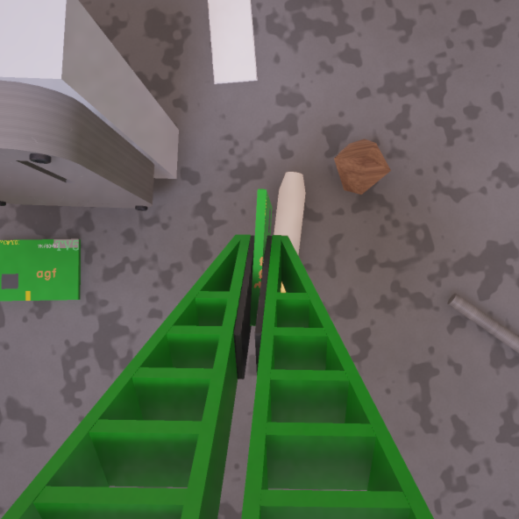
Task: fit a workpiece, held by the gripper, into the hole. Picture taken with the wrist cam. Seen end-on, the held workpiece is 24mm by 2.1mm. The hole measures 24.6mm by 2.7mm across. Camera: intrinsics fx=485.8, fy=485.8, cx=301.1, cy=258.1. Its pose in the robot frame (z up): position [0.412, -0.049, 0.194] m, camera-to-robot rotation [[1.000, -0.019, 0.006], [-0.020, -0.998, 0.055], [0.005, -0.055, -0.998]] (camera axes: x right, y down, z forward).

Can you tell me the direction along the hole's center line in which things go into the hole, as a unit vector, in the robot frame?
[0.05, 1.00, 0.00]

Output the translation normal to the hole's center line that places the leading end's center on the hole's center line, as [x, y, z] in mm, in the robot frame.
[-55.8, 3.0, 1.2]

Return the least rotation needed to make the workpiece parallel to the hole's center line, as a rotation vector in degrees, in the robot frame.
[0, 0, 1]

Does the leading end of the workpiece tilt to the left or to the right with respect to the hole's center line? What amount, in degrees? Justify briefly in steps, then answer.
Leading end at (265, 198)
20 mm back along its center line: (261, 275)
If it were straight, that would be at (262, 275)
The difference has a component of 1.5 px to the left
At about 3.82 px/mm, that's 1.5 / 3.82 = 0.4 mm
Its tail end leans asin(0.4 / 20) = 1° that way, so its leading end points to the right
Final answer: 1° right

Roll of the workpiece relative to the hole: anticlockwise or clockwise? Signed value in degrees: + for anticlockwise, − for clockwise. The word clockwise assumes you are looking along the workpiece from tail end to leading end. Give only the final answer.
0

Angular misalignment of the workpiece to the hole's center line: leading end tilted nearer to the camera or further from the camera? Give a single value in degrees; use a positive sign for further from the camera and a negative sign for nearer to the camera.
0
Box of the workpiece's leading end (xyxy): [257, 188, 272, 206]
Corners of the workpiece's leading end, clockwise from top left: (257, 188), (266, 189), (272, 206), (264, 206)
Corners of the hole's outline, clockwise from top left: (15, 160), (27, 160), (75, 183), (66, 182)
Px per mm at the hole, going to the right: 4.3
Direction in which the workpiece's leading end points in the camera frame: [0.05, -1.00, 0.06]
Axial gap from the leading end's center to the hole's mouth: 4.4 mm
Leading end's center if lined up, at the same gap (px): (47, 190)
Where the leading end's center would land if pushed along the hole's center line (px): (266, 181)
